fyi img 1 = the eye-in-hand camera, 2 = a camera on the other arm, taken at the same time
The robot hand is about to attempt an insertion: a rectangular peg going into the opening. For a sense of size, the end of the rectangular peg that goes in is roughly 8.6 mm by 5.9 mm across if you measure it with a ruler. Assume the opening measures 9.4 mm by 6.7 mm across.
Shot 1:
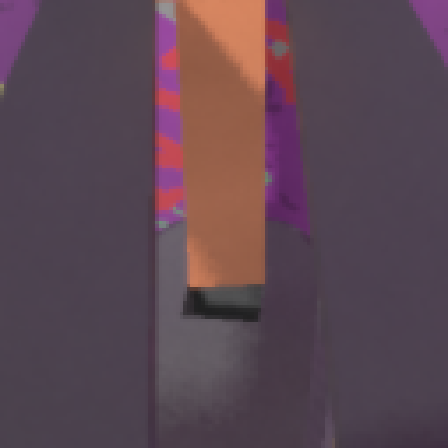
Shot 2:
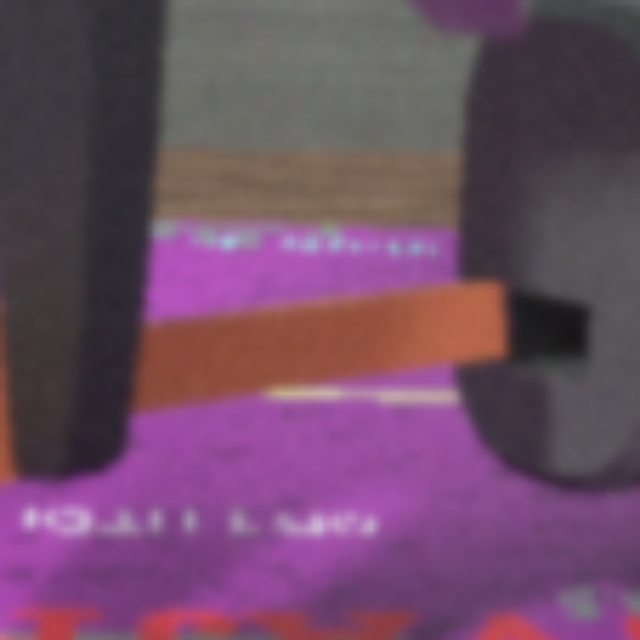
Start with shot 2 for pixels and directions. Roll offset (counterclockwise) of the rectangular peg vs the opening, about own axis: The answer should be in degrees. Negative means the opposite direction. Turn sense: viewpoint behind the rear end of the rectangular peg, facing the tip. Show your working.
Across its tip, its midline runs from [466, 283] to [472, 354]
Matched to the opening, that would run from [471, 283] to [468, 354]
So it's rolled about 10° counterclockwise
Answer: 10
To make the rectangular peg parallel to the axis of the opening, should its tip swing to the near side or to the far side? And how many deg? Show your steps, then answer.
Tip at [469, 318]
30 mm back along its center line: [180, 360]
If it were straight, that would be at [186, 357]
The difference has a component of 6.1 px to the far side
At about 8.4 px/mm, that's 6.1 / 8.4 = 0.7 mm
Its rear end leans asin(0.7 / 30) = 1° that way, so its tip points to the near side
Answer: Far side, 1°
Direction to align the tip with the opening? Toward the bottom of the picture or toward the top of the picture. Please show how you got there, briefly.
Tip at [469, 318], opening at [548, 335]
Gap along the axis ≈ 8.8 mm
Pushed straight in, it lands at [541, 309]
Its miss has a component of 26.5 px toward the top of the picture
Scale that way ≈ 11.69 px/mm
Offset = 26.5 / 11.69 = 2.3 mm
Answer: Down
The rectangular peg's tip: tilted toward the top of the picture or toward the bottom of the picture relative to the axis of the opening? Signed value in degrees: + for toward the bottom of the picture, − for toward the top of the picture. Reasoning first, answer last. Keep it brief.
Tip at [469, 318]
30 mm back along its center line: [180, 360]
If it were straight, that would be at [186, 357]
The difference has a component of 2.5 px toward the bottom of the picture
At about 13.47 px/mm, that's 2.5 / 13.47 = 0.2 mm
Its rear end leans asin(0.2 / 30) = 0° that way
Answer: 0
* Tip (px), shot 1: [226, 265]
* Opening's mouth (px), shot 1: [223, 294]
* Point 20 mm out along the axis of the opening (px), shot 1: [216, 188]
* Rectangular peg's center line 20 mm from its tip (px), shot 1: [223, 149]
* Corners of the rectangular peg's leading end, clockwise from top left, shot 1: [188, 246], [261, 242], [264, 285], [189, 289]
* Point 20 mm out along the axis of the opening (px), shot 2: [377, 360]
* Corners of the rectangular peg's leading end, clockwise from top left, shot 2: [431, 284], [503, 282], [508, 354], [437, 354]
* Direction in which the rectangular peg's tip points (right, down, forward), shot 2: [0.70, -0.05, 0.71]
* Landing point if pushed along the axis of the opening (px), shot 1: [229, 310]
